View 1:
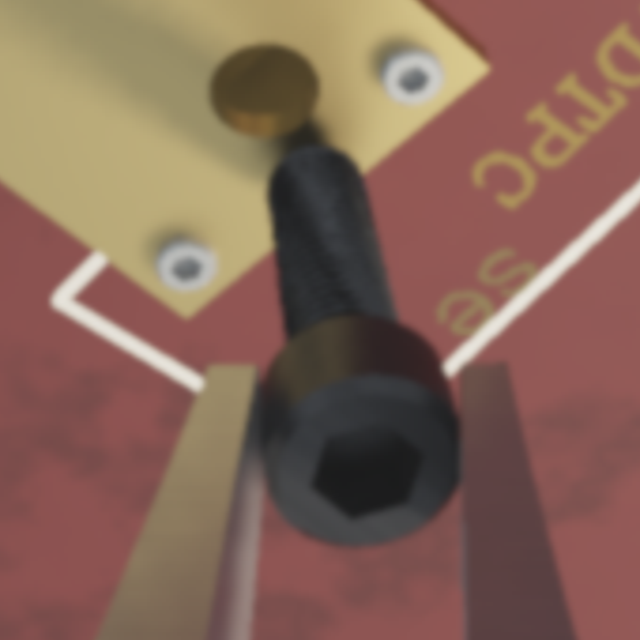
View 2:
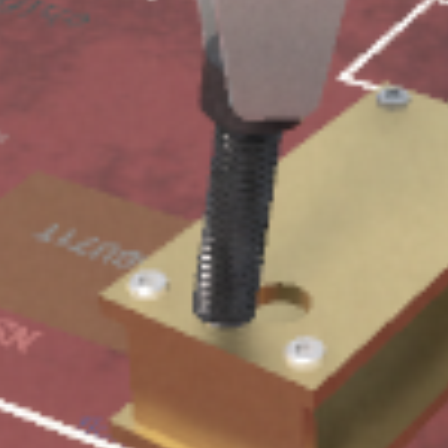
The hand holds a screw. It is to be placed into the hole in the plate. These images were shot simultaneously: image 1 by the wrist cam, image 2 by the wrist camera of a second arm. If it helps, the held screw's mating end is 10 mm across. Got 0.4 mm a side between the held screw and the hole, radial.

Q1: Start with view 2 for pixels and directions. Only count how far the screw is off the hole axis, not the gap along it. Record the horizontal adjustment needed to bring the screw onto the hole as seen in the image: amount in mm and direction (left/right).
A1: 8.4 mm right
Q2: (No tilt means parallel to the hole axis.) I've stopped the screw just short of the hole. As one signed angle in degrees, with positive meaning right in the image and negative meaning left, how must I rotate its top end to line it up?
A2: -8°
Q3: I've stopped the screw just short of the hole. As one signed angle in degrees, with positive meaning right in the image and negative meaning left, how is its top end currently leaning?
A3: 8°
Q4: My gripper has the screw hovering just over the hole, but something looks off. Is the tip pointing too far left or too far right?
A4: Too far left.
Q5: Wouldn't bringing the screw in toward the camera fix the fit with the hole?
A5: No
